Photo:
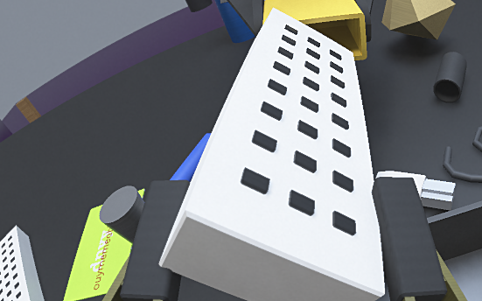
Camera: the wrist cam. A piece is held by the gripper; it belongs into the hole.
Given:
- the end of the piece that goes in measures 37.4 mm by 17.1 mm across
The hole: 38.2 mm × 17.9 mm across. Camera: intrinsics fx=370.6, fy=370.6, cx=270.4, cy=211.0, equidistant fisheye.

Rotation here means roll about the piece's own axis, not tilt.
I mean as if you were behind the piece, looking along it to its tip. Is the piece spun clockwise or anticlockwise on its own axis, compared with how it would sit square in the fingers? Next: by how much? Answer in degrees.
30° clockwise
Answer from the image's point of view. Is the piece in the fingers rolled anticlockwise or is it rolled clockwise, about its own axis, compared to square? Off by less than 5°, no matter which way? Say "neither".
clockwise
